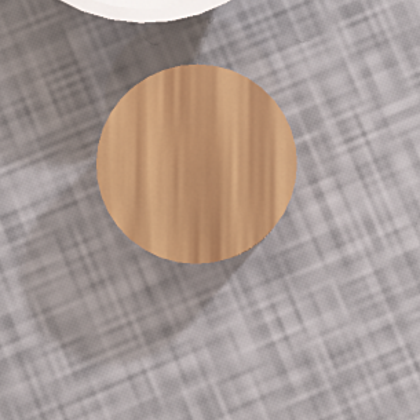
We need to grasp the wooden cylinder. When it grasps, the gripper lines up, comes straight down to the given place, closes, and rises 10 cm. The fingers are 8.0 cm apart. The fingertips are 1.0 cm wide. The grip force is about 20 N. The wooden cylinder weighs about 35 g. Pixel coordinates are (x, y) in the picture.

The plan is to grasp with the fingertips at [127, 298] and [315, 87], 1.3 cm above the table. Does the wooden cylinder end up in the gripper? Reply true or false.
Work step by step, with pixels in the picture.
Way in: clear.
The fingers overlap it by 1.4 cm from their tips.
Width at the pads: 5.0 cm
Once gripped, the pads press on it about 10° from head-on.
Weight: about 35 g
Center of mass: [201, 169], 0.9 cm horizontally from the middle of where it's gripped
The pads can hold that.
Answer: true
